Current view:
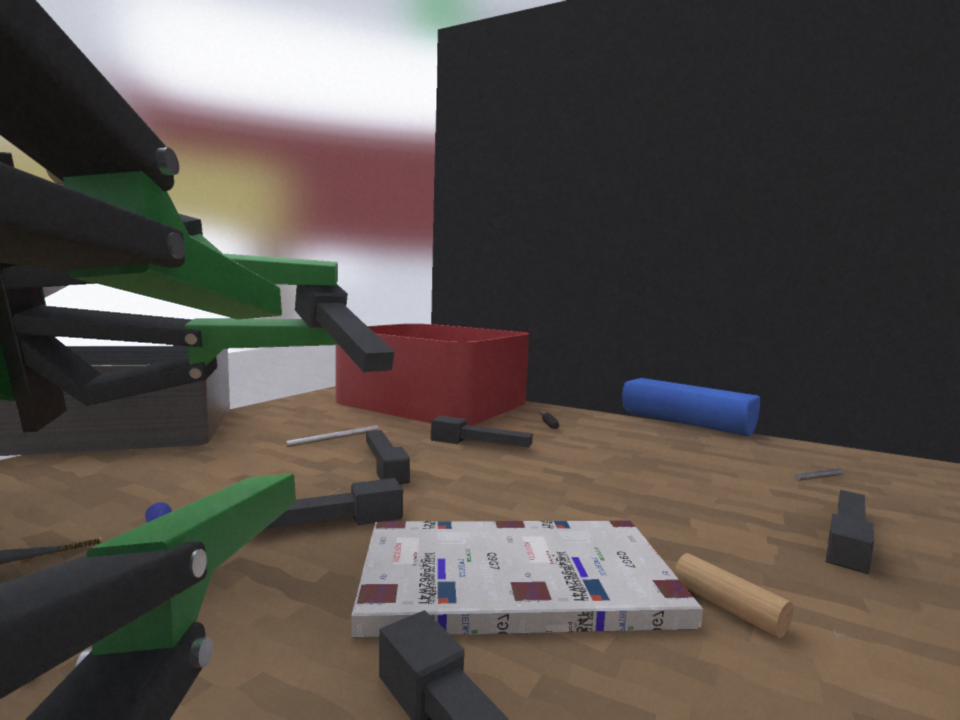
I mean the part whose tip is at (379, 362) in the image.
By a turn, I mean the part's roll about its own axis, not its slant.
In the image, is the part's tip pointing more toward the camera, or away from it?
toward

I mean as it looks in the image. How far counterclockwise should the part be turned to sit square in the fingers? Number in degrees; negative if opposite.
5.0

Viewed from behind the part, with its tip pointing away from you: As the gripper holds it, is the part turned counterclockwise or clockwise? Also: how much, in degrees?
counterclockwise, 5.0°

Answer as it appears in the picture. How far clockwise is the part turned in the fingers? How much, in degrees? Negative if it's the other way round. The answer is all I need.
5.0
